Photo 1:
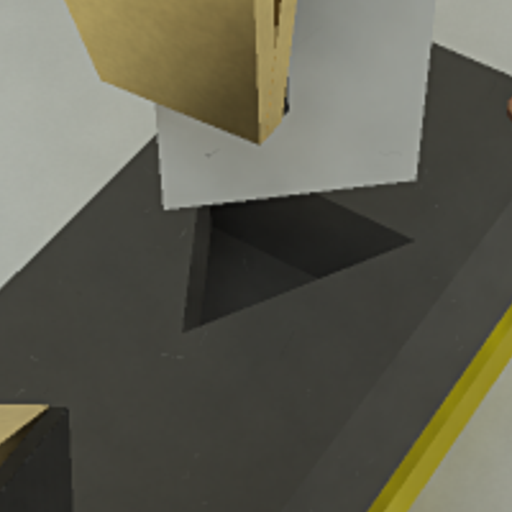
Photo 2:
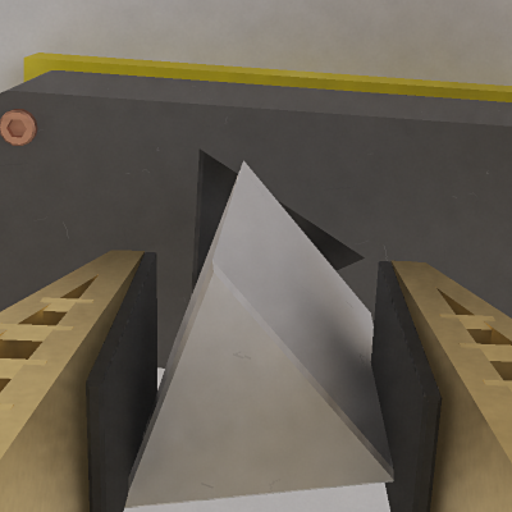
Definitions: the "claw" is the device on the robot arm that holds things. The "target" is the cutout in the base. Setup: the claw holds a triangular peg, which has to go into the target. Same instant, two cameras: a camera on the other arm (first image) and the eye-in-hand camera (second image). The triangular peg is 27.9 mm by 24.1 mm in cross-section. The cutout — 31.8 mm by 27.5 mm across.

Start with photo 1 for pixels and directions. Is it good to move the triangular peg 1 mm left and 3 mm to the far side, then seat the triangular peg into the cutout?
No. Swing the triangular peg's rear end 3 deg to the near side, pivoting on its leading end. Turn it 16 deg counterclockwise, as seen from its rear end. Then make that move, and slide it straight in.
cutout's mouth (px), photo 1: [268, 234]
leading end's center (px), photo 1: [278, 148]
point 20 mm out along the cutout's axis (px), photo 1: [265, 116]
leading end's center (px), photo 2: [262, 271]
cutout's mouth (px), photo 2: [250, 249]
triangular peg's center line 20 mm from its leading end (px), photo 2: [254, 330]
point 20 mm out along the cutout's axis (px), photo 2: [249, 294]
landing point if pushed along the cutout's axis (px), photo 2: [262, 233]
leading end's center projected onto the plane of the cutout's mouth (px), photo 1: [279, 252]
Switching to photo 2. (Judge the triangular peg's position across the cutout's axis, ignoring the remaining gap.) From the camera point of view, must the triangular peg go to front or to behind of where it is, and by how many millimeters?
To behind, 3 mm
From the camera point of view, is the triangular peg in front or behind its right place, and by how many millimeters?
In front, 3 mm
